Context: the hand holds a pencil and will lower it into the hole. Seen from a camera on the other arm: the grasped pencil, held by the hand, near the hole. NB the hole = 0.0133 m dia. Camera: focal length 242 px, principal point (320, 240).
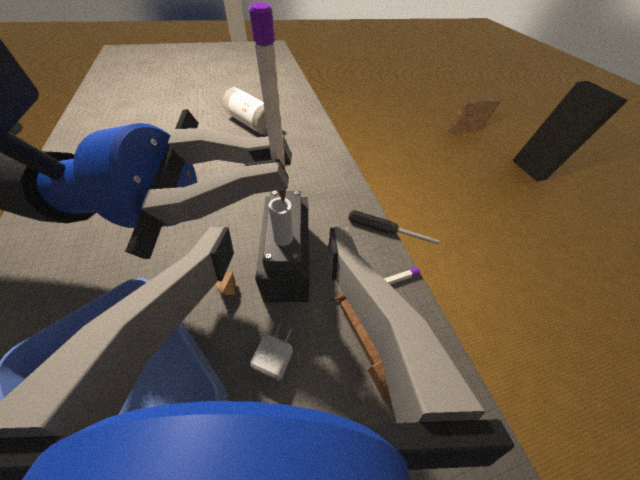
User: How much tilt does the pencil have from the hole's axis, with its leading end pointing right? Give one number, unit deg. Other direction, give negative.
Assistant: 1
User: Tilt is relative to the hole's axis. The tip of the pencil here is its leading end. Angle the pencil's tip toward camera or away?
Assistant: toward
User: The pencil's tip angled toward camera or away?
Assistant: away
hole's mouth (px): (279, 205)
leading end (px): (283, 203)
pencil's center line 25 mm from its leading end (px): (280, 182)
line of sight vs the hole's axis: 44 degrees
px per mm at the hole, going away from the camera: 0.9
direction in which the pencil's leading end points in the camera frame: [-0.05, 0.53, 0.85]
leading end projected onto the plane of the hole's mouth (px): (283, 205)
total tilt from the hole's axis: 4 degrees
